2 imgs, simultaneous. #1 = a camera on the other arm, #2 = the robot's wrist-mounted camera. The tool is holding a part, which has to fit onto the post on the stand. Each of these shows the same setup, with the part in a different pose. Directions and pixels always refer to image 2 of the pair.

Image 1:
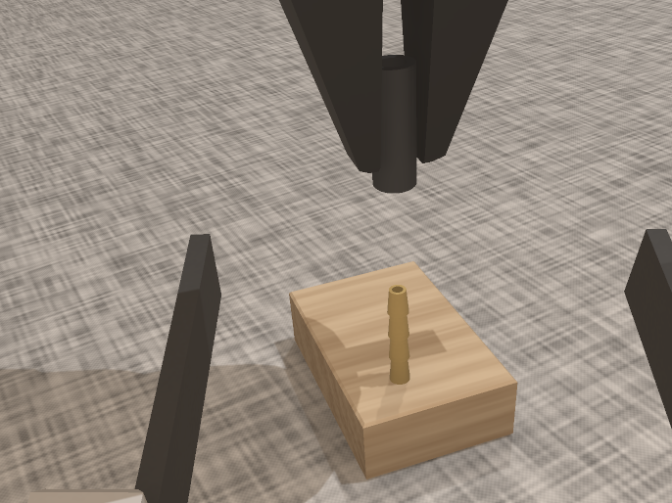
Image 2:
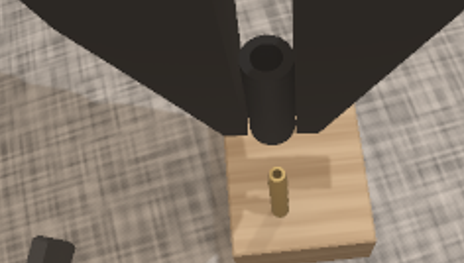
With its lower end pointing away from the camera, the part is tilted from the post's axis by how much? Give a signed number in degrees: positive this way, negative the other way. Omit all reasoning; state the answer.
0

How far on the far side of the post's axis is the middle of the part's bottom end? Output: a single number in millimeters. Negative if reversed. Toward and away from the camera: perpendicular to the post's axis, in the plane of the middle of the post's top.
0.0

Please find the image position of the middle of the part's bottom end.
(272, 125)

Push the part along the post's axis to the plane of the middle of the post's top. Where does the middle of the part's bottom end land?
(277, 174)

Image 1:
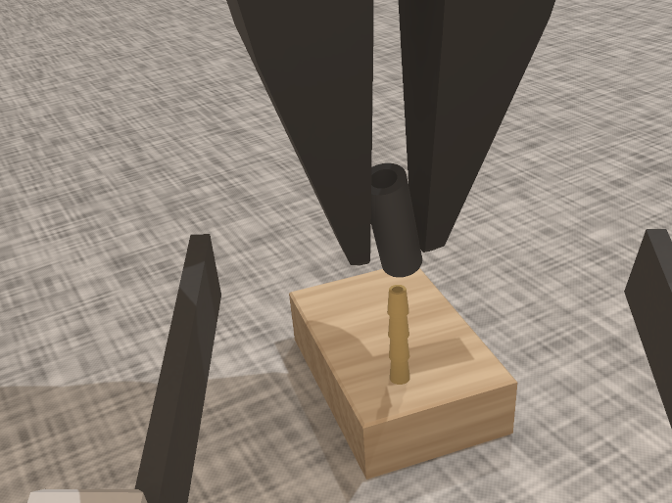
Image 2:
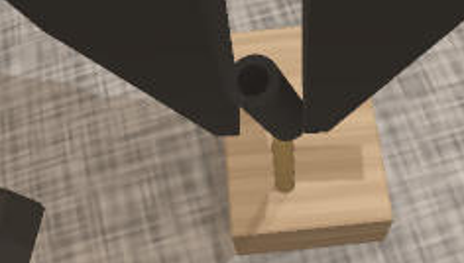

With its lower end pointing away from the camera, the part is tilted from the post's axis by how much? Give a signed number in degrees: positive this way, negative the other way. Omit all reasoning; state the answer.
13

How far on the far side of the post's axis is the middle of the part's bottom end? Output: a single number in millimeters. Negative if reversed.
0.3

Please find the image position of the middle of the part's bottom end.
(287, 119)

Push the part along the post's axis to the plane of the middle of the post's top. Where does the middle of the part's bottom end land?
(288, 134)

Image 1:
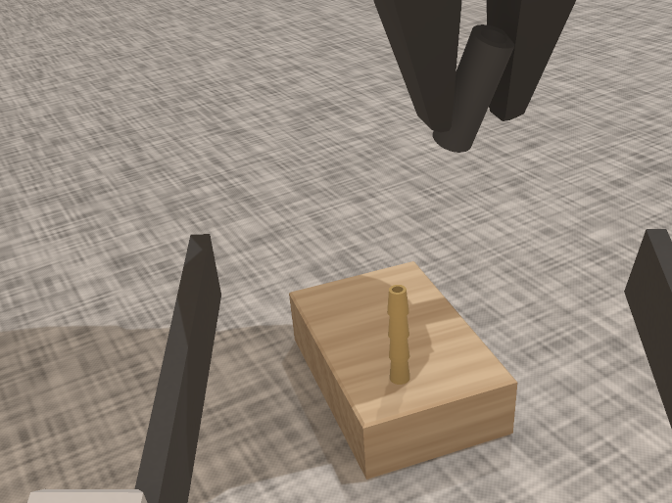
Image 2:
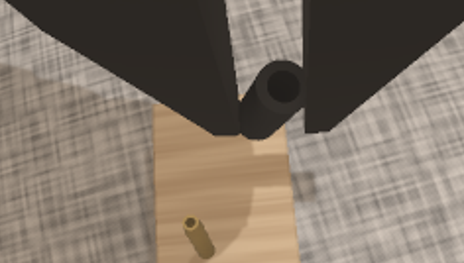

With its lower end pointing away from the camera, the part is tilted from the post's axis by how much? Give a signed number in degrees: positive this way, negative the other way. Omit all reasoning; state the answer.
18

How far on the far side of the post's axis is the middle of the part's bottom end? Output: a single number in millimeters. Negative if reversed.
6.9

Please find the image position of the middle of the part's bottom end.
(256, 118)

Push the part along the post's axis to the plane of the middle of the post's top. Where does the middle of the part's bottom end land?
(263, 170)

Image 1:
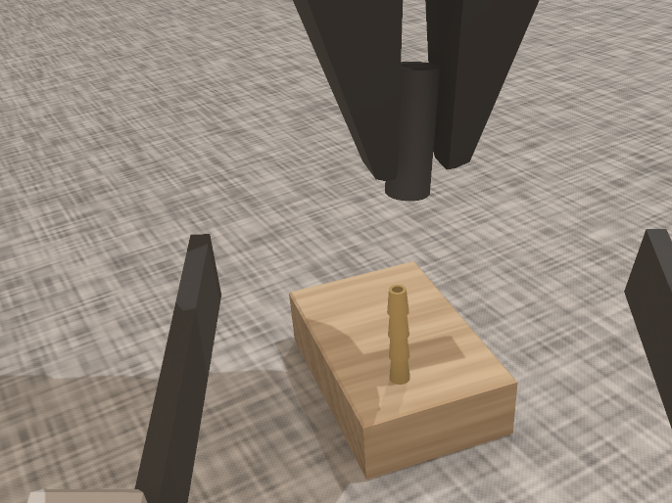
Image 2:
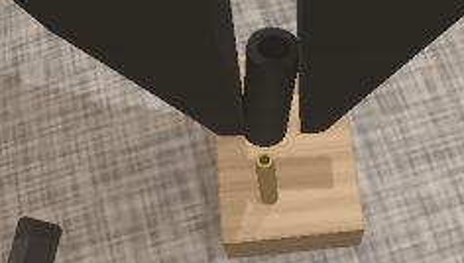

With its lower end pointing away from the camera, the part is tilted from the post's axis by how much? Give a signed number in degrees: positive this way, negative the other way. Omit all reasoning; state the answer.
-6

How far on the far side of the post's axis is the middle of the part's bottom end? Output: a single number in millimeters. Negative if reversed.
-4.3

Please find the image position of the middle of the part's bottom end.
(264, 128)

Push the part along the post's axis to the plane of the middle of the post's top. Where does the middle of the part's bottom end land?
(269, 175)
